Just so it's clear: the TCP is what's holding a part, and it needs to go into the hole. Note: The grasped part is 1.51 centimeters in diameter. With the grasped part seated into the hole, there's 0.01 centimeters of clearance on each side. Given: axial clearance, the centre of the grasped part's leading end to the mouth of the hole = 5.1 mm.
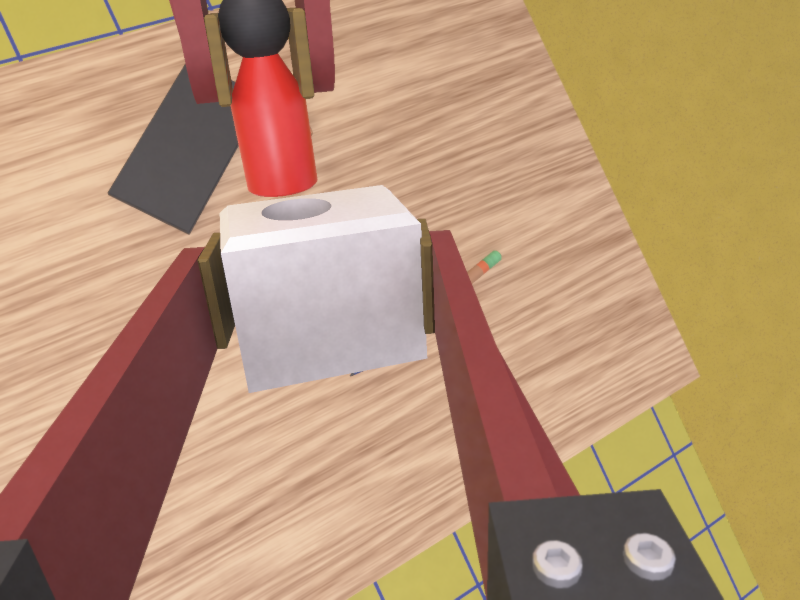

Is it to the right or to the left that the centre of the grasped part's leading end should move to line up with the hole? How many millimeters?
2.2 mm right
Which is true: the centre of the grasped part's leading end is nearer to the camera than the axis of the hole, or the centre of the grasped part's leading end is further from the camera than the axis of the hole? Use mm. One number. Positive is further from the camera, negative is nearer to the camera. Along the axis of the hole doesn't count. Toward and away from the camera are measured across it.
1.2
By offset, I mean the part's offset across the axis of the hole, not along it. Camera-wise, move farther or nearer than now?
Nearer
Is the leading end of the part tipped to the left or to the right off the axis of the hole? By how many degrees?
2° right
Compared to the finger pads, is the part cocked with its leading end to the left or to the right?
right
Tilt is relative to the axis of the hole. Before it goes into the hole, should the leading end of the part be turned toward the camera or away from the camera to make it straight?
toward
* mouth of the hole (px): (296, 208)
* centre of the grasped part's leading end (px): (283, 185)
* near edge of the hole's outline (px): (298, 219)
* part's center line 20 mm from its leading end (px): (266, 90)
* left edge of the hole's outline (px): (261, 213)
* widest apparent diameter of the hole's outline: 70 px
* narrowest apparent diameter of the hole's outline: 21 px
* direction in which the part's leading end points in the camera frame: [0.08, 0.87, 0.48]
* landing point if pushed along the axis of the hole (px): (286, 208)
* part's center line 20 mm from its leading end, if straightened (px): (269, 89)
